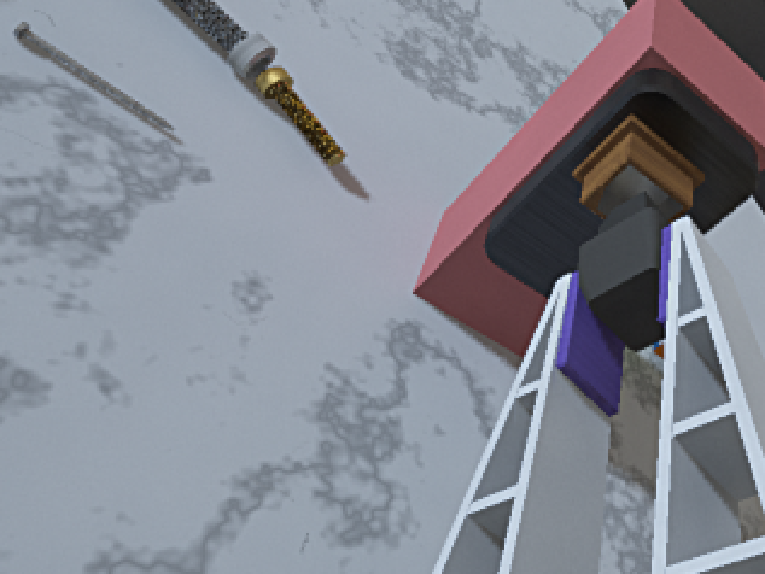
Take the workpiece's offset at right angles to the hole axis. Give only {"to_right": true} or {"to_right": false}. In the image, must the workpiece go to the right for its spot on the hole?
{"to_right": false}
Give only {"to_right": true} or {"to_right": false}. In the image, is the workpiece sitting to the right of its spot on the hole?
{"to_right": true}
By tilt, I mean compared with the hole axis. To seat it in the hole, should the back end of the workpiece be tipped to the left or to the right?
left
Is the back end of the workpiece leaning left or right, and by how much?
Right, 5°
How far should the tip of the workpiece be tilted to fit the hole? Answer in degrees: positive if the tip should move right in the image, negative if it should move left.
+5°
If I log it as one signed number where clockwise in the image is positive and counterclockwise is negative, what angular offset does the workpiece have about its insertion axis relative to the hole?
15°
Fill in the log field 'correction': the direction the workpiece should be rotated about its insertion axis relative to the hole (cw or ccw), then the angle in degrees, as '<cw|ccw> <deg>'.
ccw 15
